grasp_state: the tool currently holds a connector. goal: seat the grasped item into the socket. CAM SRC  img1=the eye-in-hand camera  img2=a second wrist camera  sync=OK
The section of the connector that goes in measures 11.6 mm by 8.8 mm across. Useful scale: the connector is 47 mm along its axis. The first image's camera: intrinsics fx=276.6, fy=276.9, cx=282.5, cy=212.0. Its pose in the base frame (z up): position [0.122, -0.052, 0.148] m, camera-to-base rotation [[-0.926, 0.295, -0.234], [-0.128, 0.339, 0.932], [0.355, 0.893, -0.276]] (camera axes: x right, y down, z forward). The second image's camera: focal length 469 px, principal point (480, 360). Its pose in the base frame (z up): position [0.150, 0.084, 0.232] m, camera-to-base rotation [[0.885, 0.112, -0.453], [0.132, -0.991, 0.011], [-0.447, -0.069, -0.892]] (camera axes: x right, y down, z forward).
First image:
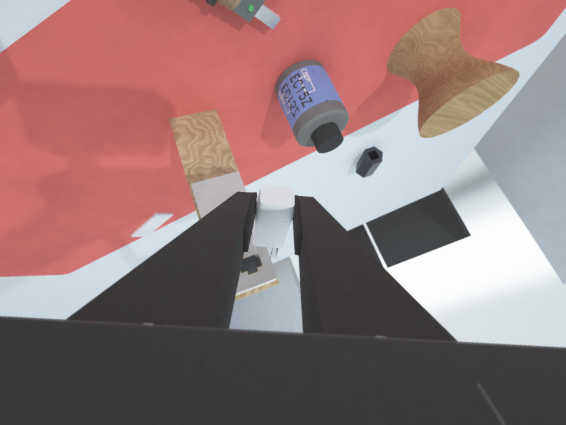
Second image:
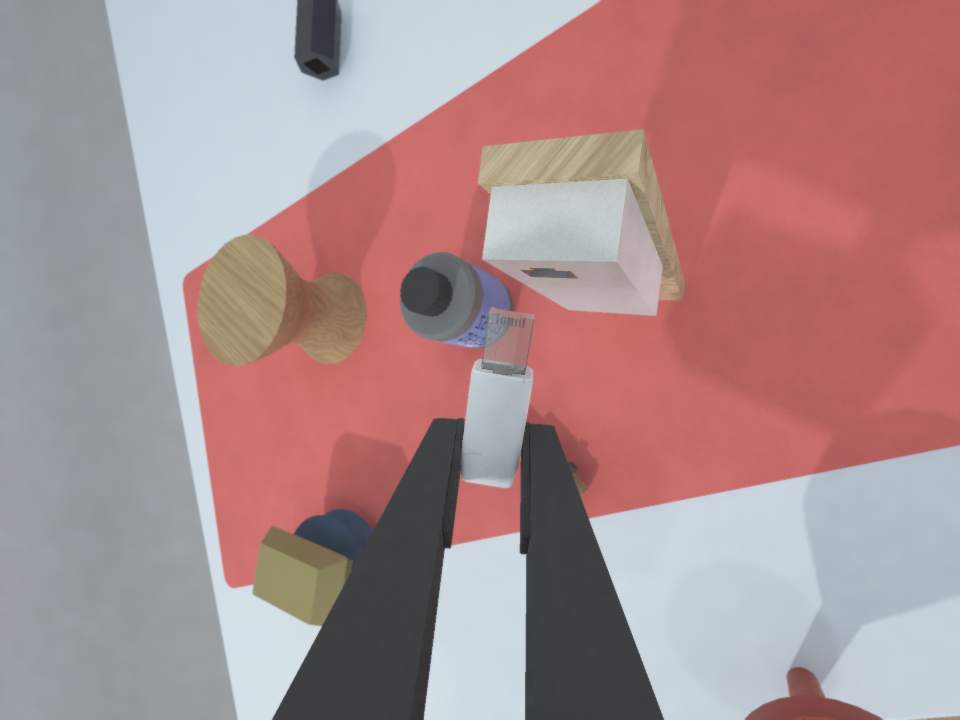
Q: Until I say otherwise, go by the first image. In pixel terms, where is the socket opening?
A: (250, 263)

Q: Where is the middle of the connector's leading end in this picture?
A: (265, 251)

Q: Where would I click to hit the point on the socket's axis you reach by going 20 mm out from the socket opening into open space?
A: (250, 256)

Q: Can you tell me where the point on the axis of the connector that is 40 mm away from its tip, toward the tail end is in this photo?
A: (275, 206)

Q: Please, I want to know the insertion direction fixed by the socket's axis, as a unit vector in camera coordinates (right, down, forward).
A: [-0.13, 0.34, 0.93]

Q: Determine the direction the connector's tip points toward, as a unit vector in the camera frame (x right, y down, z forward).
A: [-0.15, 0.61, 0.78]

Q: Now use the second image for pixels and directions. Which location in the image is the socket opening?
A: (549, 274)

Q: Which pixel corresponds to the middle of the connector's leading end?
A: (511, 313)

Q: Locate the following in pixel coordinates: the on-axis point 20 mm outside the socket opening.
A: (538, 354)

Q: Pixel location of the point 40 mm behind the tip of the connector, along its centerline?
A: (490, 451)

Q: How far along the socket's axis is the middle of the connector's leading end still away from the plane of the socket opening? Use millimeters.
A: 10 mm

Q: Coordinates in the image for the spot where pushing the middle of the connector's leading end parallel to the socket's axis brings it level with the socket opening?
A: (516, 274)

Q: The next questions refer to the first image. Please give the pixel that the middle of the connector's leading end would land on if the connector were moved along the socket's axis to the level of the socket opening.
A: (264, 255)

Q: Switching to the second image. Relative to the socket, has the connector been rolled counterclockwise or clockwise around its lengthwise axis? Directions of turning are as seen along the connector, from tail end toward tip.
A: clockwise

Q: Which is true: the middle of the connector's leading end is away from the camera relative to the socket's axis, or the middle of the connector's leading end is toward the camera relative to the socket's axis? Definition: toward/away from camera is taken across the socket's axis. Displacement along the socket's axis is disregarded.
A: away

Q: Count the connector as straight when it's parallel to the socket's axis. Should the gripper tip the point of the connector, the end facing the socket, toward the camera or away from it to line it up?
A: Away from it

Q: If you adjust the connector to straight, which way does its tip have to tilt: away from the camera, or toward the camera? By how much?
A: Away from the camera, 18 degrees
